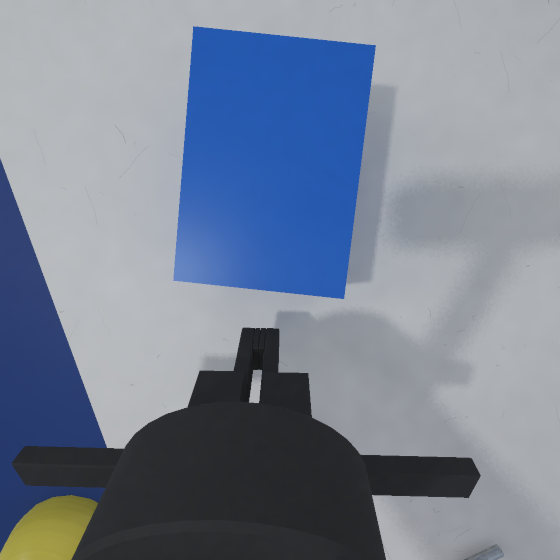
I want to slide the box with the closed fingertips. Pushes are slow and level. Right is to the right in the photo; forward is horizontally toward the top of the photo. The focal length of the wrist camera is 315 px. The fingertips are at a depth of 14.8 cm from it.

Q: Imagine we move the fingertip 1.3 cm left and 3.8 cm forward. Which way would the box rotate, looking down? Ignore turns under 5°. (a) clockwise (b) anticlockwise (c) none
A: a

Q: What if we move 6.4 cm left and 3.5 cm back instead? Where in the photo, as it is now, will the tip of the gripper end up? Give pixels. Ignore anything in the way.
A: [129, 409]

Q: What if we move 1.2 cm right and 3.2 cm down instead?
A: [285, 323]
